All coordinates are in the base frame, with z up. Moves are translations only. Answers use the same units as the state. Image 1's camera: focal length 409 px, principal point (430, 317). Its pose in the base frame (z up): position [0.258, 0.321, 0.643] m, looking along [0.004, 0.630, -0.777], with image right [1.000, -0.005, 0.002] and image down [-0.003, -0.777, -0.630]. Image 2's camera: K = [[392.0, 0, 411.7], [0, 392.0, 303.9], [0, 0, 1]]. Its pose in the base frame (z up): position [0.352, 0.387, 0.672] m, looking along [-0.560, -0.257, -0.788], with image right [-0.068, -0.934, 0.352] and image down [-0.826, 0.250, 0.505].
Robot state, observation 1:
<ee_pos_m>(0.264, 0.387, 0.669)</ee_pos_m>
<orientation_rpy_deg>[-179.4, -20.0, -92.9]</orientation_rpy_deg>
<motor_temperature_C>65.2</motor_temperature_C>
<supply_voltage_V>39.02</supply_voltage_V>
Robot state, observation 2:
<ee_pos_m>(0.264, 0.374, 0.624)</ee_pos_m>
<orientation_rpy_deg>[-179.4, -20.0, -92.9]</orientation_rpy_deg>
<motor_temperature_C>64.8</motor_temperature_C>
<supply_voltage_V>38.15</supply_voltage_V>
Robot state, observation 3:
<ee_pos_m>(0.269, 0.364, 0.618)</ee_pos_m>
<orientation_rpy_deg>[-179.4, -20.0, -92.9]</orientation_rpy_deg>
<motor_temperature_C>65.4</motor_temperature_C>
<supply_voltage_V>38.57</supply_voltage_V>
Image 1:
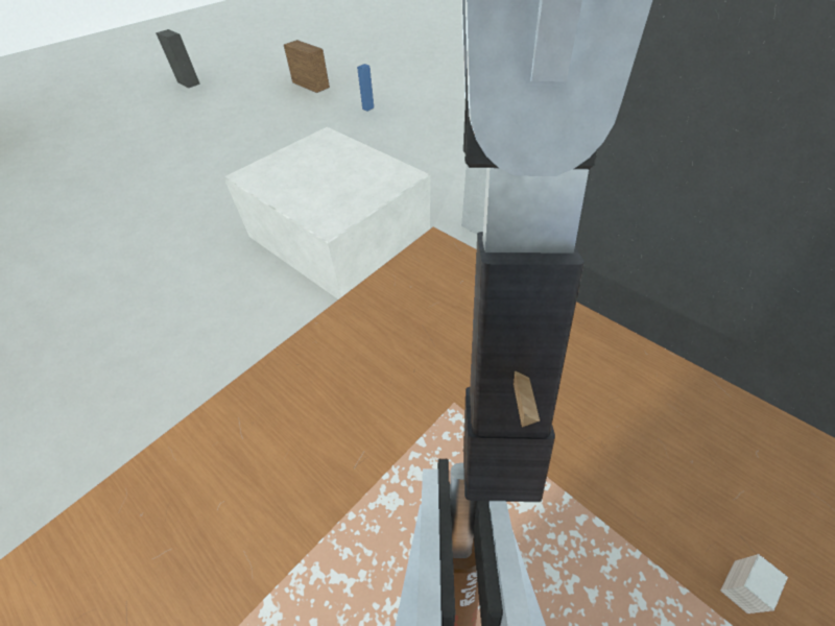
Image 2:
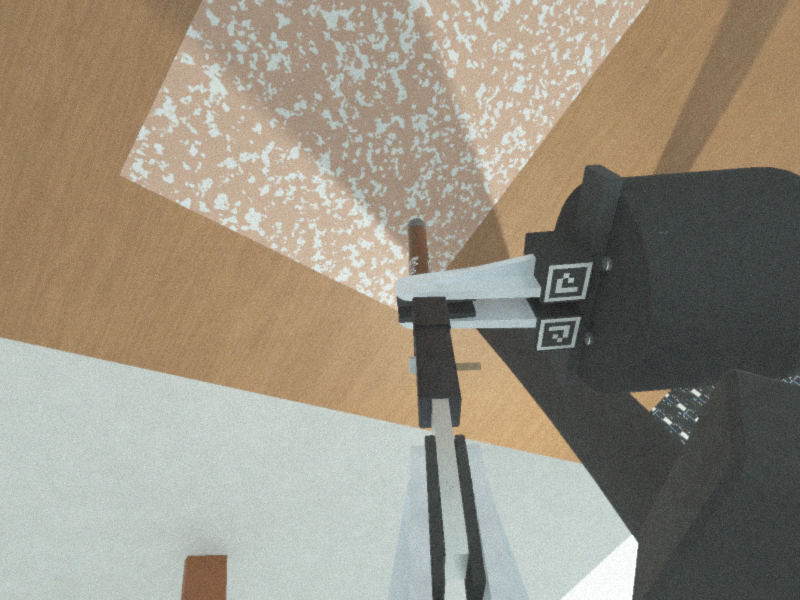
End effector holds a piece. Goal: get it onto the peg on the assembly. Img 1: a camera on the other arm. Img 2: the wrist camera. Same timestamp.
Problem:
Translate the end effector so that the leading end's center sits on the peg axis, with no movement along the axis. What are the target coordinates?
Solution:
(0.263, 0.366, 0.617)

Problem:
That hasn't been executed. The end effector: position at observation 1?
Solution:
(0.264, 0.387, 0.669)

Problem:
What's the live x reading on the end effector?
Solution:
0.269 m
